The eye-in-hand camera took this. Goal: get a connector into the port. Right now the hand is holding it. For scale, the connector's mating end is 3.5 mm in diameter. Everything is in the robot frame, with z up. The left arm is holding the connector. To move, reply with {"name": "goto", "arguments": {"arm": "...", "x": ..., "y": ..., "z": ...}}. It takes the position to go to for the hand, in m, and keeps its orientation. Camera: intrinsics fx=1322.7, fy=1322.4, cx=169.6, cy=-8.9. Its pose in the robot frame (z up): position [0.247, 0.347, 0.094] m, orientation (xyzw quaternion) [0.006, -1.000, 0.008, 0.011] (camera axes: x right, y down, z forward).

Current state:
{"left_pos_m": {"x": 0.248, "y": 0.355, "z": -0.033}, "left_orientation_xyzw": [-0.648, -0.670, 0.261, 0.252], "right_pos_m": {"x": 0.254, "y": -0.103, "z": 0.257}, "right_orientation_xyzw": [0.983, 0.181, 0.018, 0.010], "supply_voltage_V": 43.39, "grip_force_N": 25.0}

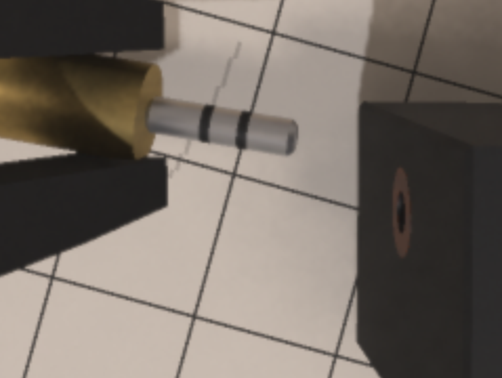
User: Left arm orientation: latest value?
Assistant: [-0.648, -0.670, 0.261, 0.252]
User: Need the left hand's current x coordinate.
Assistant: 0.248 m
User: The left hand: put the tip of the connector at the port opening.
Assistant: {"name": "goto", "arguments": {"arm": "left", "x": 0.239, "y": 0.361, "z": -0.031}}
